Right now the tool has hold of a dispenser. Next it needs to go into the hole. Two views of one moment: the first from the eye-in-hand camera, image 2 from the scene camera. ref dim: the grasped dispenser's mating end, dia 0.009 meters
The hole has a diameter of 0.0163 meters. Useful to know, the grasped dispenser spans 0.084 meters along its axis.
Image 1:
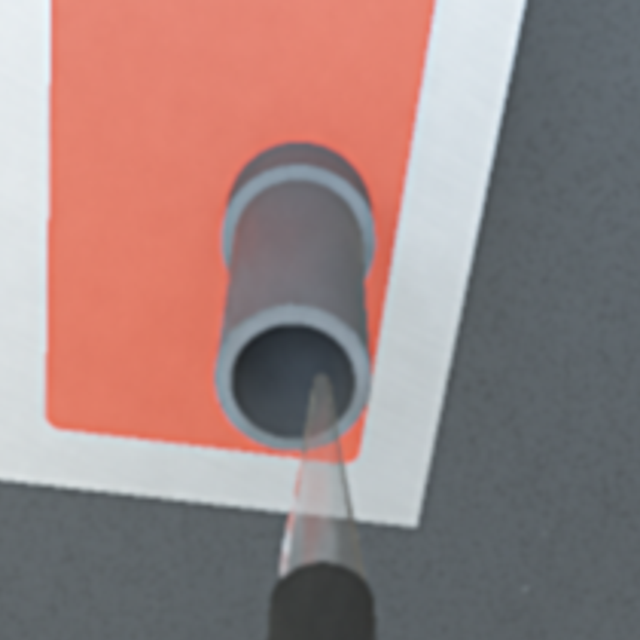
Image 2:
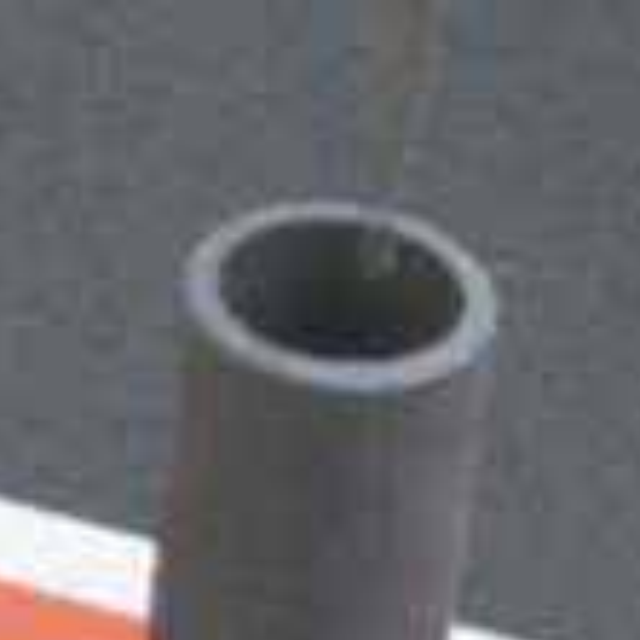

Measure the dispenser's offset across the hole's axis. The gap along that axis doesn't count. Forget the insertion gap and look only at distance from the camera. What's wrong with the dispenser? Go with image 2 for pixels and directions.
Too close to the camera.

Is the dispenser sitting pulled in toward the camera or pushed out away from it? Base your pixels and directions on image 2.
Pulled in toward the camera, 3.9 mm.

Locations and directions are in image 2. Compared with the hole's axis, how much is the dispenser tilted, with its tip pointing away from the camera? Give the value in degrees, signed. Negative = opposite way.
0

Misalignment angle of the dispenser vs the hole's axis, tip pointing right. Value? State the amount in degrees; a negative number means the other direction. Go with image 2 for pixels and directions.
0
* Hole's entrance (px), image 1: (293, 382)
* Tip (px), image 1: (321, 381)
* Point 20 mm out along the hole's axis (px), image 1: (290, 459)
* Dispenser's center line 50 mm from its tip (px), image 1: (322, 615)
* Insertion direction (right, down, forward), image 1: [0.00, -0.60, 0.80]
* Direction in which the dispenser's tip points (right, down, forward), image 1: [0.00, -0.60, 0.80]
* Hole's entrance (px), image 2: (340, 290)
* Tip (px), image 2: (372, 272)
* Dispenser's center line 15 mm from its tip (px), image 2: (398, 72)
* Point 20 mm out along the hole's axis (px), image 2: (373, 24)
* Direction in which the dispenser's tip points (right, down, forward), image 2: [-0.07, 0.74, 0.67]
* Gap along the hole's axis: 4.3 mm
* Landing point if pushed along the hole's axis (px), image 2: (365, 328)
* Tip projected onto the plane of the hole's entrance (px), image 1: (321, 366)
